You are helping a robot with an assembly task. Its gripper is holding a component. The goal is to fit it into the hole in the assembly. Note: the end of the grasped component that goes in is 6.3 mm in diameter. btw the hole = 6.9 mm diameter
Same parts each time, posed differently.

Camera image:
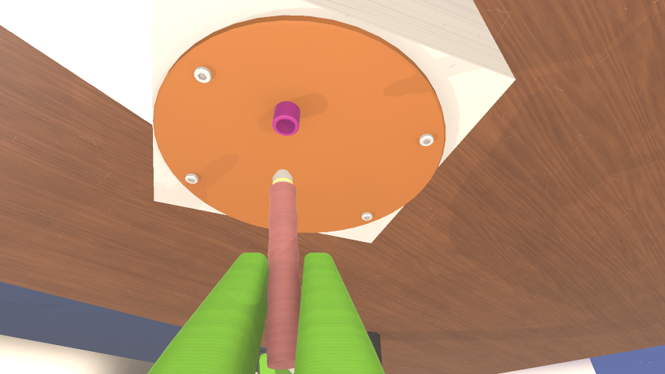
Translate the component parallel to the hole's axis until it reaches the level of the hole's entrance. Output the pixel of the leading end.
(287, 133)

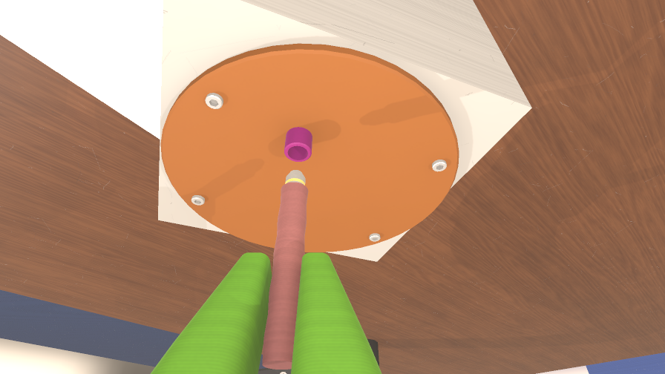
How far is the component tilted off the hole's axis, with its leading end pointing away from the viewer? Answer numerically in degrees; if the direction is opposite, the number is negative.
0
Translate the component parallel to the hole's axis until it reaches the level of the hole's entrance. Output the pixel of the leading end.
(297, 153)

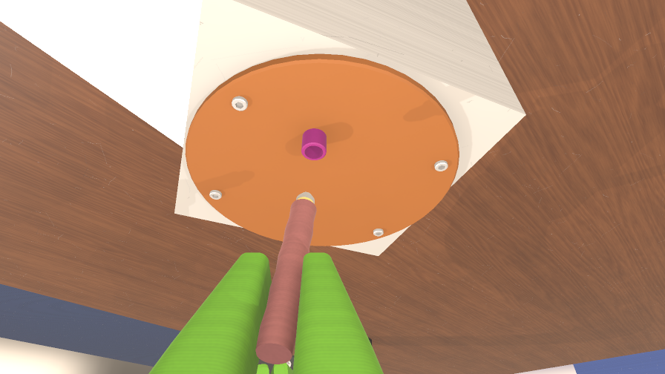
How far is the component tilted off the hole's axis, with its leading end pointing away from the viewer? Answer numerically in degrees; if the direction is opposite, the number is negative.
16
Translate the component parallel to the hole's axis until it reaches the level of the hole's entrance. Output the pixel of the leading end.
(308, 155)

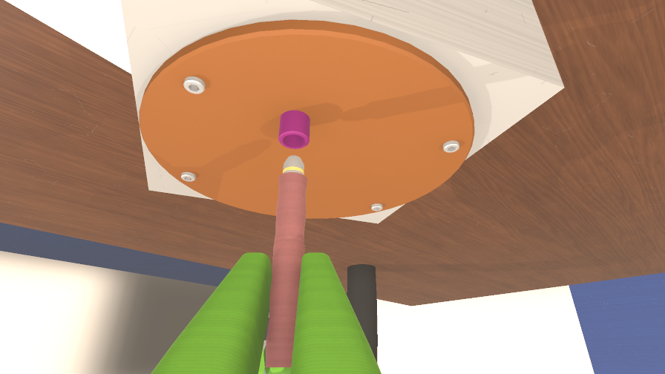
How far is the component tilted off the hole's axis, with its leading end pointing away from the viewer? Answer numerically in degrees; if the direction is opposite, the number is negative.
0
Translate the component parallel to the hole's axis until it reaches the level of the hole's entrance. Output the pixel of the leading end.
(294, 147)

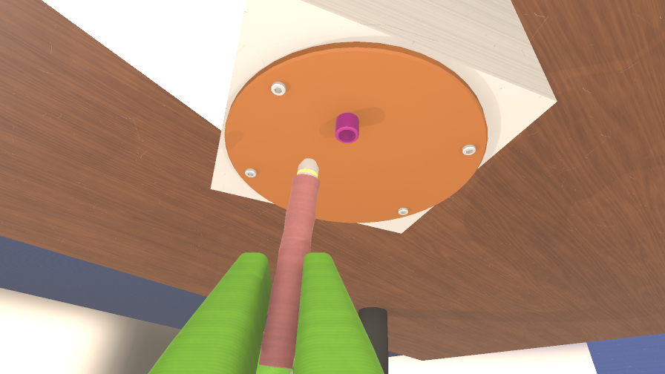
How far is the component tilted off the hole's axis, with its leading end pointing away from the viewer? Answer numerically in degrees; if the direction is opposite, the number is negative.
-6
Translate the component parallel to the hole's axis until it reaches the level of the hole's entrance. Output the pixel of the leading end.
(315, 101)

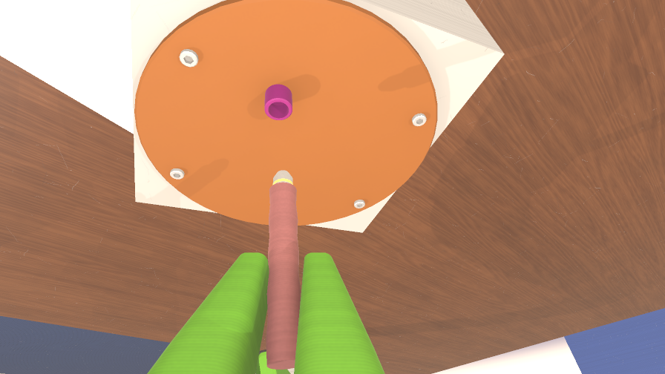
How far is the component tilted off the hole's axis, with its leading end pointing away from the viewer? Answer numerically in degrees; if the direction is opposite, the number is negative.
0
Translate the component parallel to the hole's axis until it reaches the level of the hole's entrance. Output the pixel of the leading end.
(282, 133)

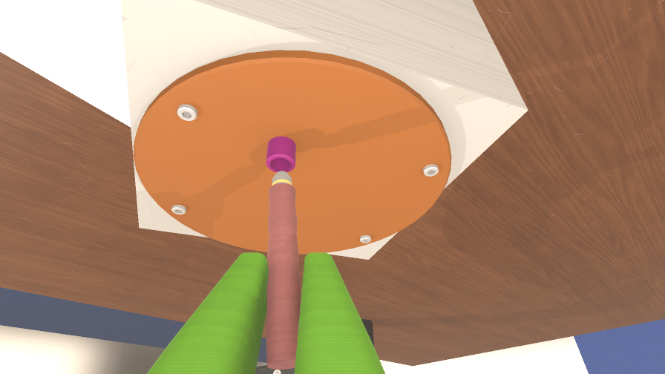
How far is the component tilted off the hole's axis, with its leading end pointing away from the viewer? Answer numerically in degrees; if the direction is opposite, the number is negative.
5
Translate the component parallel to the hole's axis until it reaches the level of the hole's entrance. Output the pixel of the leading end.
(282, 171)

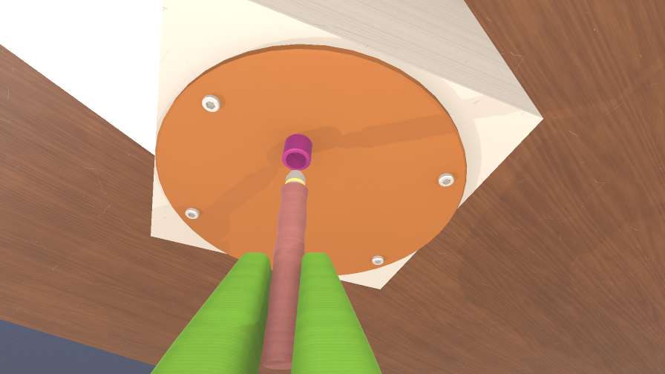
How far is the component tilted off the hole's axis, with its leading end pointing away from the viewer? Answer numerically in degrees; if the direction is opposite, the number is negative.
-5
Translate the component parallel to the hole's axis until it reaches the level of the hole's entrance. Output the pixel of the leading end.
(296, 167)
